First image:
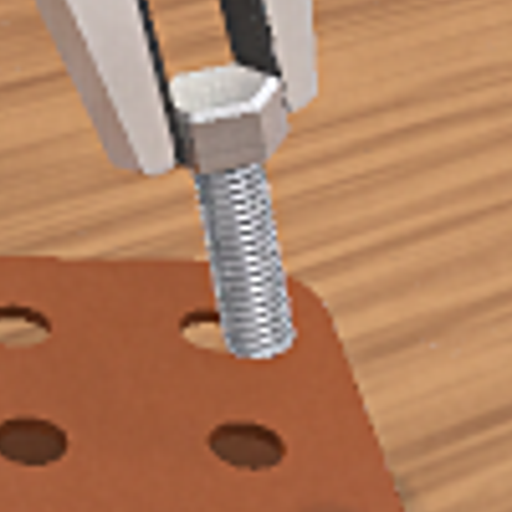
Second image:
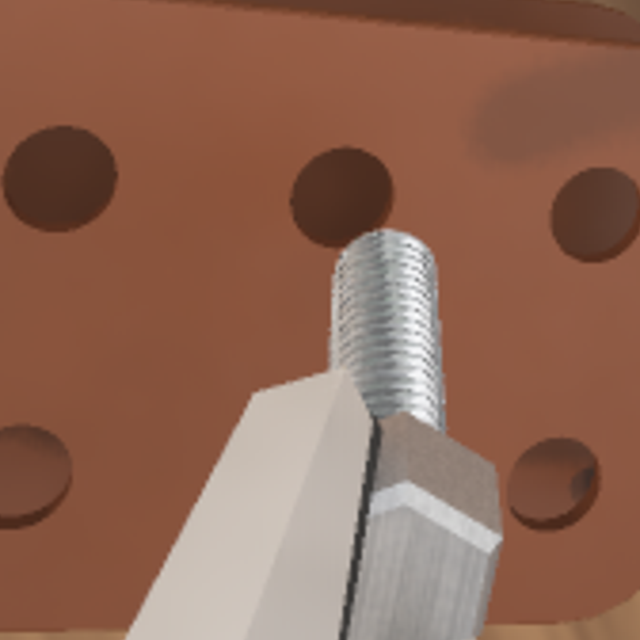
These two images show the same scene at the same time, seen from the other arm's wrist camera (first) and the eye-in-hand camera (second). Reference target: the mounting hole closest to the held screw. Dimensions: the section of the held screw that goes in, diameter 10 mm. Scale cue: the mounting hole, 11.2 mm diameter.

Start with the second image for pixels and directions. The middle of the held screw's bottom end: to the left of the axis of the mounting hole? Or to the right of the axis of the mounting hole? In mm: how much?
1.3 mm right
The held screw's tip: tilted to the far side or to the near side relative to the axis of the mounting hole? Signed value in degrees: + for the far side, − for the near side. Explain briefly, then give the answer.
Tip at (384, 271)
30 mm back along its center line: (386, 497)
If it were straight, that would be at (441, 415)
The difference has a component of 58.2 px to the far side
At about 11.78 px/mm, that's 58.2 / 11.78 = 4.9 mm
Its rear end leans asin(4.9 / 30) = 9° that way, so its tip points to the near side
Final answer: -9
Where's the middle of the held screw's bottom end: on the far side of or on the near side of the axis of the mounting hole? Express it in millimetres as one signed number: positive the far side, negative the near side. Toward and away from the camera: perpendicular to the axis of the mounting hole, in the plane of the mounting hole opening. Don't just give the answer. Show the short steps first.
The second image: tip at (384, 271), mounting hole at (342, 198)
The first image: tip at (259, 342), mounting hole at (246, 445)
Let g be the gap along the axis, d the offset away from the second image's camera, and s the offset to the right in the second image
s ≈ 1.3 mm
In the second image it looks 8.0 mm out along the axis: 0.35 g + 0.94 d - 0.01 s = 8.0
In the first image it looks 14.3 mm out along the axis: 0.8 g - 0.41 d - 0.44 s = 14.3
Solving: g = 19.3 mm, d = 1.3 mm
Final answer: 1.3
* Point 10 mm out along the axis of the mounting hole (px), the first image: (254, 388)
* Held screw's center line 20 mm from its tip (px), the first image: (236, 216)
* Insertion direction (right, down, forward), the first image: [-0.01, 0.91, 0.42]
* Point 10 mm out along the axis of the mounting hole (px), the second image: (354, 230)
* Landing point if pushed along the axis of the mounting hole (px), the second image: (358, 204)
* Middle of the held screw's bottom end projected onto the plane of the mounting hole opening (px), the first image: (245, 453)
